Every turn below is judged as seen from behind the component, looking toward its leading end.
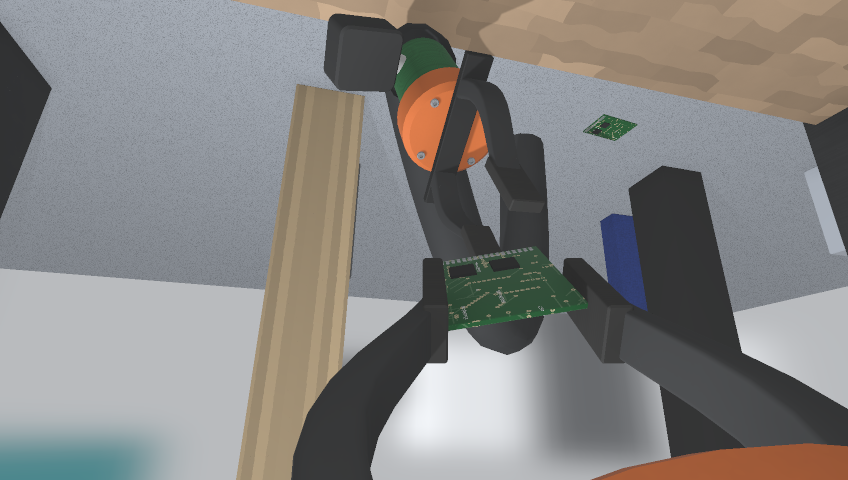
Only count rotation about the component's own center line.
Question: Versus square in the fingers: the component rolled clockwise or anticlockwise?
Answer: Anticlockwise

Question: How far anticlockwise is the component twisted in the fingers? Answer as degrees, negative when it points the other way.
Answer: 9
